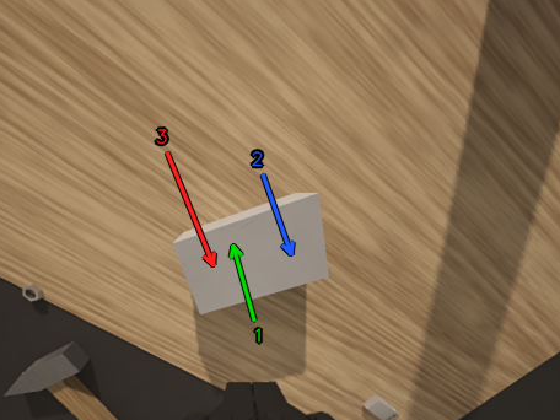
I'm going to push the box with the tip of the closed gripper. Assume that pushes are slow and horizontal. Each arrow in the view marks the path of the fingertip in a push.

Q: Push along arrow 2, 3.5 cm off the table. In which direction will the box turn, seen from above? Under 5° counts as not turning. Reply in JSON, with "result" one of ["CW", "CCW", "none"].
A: {"result": "CW"}
